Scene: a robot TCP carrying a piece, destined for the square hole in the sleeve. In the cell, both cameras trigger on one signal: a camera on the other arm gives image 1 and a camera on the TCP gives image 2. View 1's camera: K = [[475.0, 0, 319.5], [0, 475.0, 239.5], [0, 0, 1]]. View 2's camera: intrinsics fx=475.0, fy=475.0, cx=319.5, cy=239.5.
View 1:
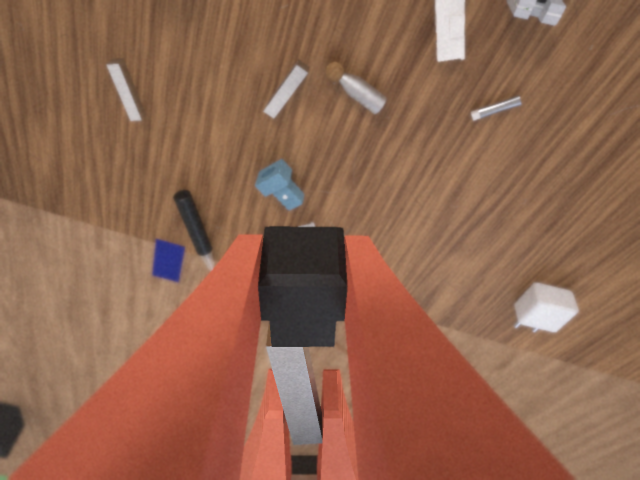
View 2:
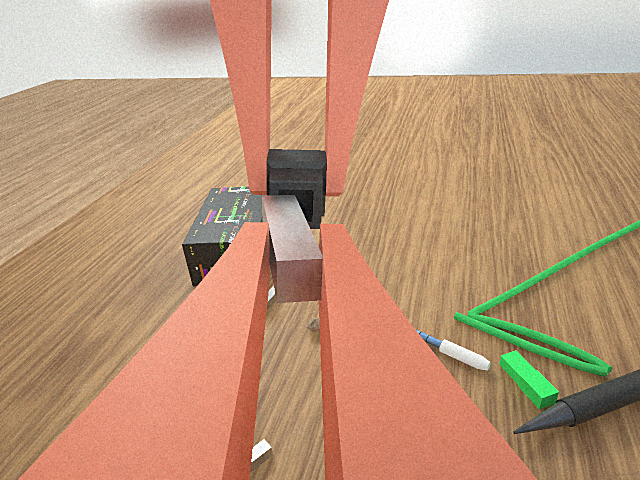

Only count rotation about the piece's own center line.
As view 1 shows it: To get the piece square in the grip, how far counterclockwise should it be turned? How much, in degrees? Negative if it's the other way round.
0
